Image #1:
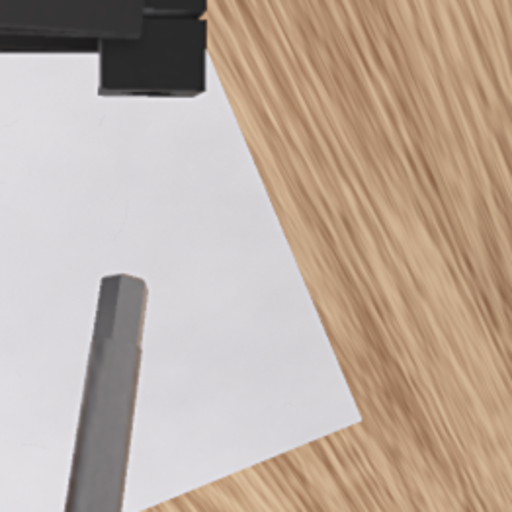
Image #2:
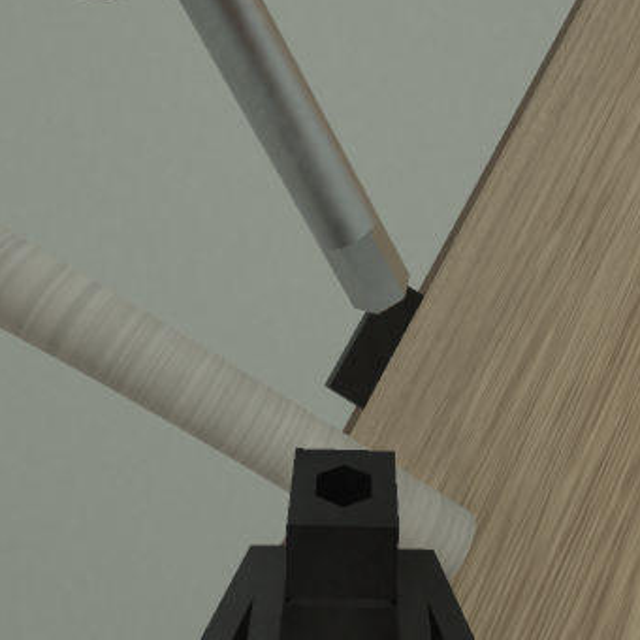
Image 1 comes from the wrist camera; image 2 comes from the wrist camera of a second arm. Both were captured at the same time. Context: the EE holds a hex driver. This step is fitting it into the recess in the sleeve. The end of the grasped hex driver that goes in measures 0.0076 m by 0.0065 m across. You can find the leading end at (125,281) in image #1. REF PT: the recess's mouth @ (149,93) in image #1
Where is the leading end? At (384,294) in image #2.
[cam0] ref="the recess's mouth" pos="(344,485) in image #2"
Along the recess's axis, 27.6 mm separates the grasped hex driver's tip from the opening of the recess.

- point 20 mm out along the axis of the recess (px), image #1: (146,232)
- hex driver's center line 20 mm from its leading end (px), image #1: (106,418)
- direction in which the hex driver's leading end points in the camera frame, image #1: [0.17, -0.85, 0.50]
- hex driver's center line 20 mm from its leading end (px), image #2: (307,156)
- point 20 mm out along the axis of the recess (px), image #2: (348,341)
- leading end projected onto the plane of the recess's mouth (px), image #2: (376,500)
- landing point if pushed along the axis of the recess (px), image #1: (128,95)

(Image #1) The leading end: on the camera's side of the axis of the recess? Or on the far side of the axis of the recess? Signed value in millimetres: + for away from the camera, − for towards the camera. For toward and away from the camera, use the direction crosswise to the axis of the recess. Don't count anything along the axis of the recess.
3.8

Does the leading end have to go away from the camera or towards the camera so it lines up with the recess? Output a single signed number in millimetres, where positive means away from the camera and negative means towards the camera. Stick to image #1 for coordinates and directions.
-3.8

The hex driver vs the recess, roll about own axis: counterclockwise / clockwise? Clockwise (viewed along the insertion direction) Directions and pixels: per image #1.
clockwise

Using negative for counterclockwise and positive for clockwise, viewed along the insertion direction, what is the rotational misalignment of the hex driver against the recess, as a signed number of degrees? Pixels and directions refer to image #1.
+15.6°

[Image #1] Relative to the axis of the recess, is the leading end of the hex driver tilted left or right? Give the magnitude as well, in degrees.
6.4° right

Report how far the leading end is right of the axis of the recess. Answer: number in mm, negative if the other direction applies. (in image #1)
-3.0

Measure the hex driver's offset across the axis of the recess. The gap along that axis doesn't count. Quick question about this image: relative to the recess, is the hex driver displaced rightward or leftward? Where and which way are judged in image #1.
It's displaced leftward.

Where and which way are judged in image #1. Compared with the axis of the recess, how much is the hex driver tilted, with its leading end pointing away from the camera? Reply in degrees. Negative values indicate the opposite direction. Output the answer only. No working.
27.8

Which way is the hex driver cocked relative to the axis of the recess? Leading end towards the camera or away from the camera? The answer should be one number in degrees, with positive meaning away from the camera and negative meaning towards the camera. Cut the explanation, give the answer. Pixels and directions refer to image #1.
27.8

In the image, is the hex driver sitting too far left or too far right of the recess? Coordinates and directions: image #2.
Right
